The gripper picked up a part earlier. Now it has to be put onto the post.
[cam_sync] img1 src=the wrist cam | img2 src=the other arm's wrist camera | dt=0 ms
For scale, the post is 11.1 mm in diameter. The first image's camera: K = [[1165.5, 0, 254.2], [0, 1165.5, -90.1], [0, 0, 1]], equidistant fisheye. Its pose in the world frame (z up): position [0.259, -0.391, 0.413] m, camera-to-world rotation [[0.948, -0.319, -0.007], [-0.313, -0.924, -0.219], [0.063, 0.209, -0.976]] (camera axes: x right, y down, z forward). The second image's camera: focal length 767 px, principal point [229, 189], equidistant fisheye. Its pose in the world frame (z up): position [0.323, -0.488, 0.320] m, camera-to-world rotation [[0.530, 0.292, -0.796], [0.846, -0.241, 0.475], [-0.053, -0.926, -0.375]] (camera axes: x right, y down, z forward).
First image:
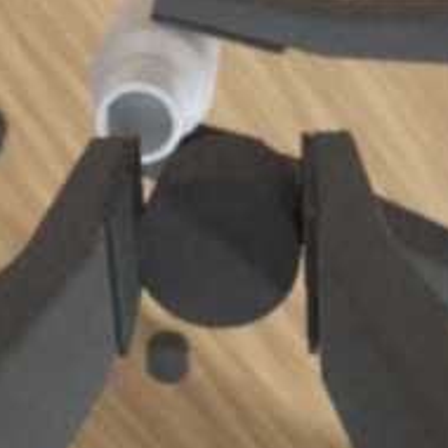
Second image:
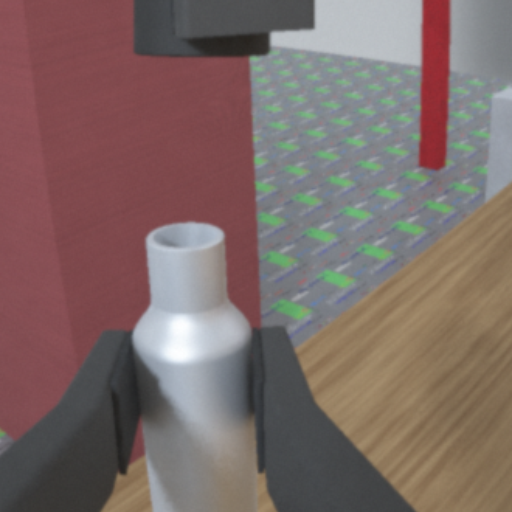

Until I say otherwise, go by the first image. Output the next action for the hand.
Tilt the part's tail end 4.0 deg right and 3.2 deg farther from the camera, pivoting on its leading end. Shift the part 12.2 mm left and 3.9 mm farther from the camera. Then guide it straight on.
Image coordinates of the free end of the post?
[137, 123]
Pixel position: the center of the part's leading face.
[229, 204]
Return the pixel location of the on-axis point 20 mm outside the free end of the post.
[118, 186]
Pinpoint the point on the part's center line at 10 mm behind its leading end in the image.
[219, 241]
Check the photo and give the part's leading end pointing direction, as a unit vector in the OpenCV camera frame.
[0.07, -0.11, 0.99]
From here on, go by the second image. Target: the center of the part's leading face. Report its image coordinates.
[201, 53]
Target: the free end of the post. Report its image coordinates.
[185, 235]
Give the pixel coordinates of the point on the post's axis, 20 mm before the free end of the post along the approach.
[176, 96]
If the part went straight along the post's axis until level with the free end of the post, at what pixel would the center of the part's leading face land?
[213, 267]
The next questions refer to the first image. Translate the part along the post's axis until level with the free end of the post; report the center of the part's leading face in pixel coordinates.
[237, 115]
